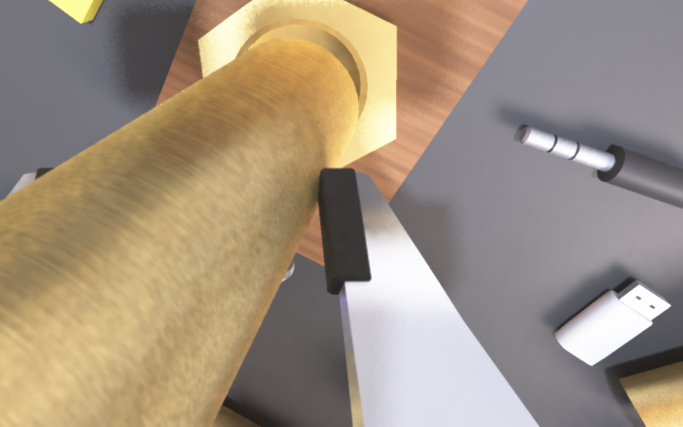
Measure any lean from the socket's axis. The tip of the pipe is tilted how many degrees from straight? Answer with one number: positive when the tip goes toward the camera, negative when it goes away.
+4°

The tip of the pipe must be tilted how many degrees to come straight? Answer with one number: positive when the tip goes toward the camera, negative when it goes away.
-4°

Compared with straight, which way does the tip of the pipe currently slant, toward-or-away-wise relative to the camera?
Toward the camera

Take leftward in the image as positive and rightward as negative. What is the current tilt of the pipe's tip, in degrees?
-8°
